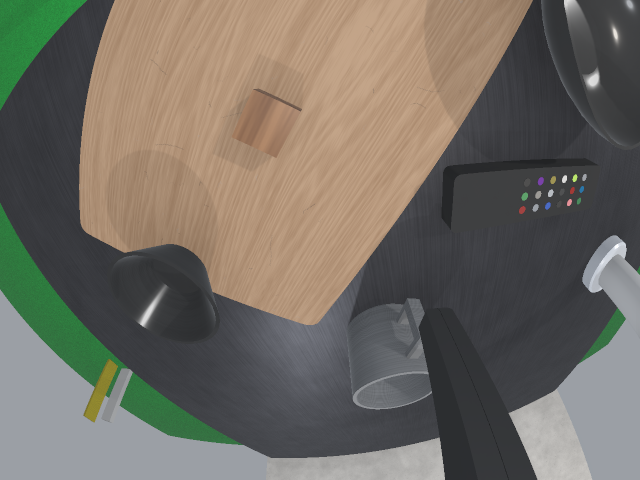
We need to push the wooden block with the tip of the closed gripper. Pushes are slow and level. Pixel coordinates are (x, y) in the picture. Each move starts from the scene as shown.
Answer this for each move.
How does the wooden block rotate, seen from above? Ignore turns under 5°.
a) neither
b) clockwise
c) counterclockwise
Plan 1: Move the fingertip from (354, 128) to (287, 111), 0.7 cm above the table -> c
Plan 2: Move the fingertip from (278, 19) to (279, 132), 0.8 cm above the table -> b
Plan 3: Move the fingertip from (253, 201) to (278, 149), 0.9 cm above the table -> c
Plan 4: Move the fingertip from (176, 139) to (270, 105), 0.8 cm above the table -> b
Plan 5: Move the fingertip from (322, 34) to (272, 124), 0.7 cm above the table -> b
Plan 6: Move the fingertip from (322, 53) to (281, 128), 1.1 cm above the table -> b
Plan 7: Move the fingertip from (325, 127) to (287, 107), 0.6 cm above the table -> c
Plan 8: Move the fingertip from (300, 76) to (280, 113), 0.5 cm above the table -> b
